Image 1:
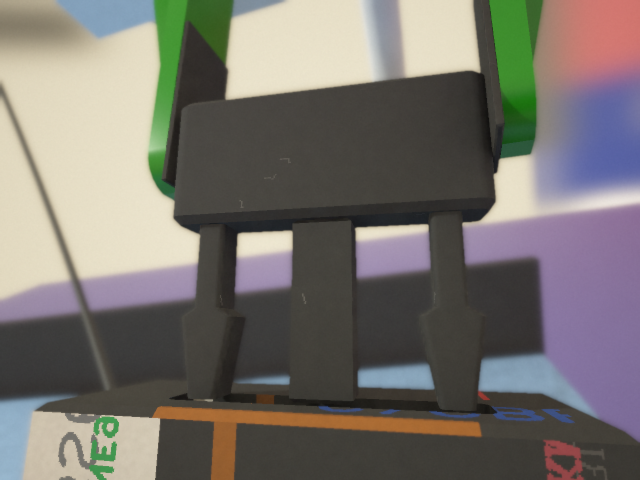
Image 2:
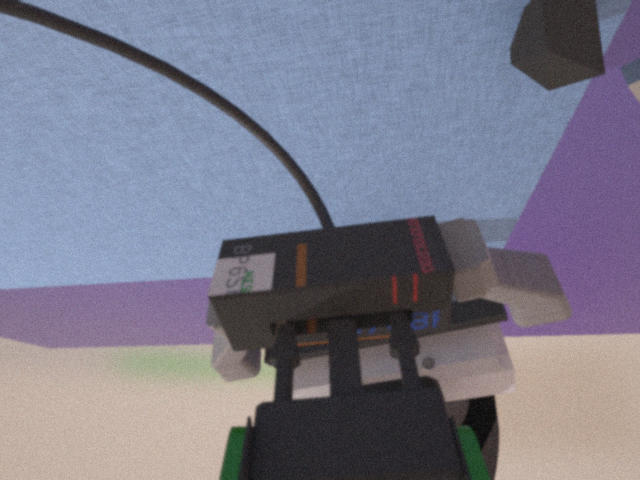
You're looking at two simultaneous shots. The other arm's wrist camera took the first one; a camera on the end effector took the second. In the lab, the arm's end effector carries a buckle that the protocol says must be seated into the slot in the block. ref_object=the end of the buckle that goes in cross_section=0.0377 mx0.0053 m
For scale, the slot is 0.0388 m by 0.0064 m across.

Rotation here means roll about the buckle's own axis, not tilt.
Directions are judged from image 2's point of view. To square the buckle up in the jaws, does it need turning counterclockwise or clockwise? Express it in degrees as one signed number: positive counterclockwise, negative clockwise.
-8

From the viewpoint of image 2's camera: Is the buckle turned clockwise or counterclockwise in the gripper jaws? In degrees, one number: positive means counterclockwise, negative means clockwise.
8
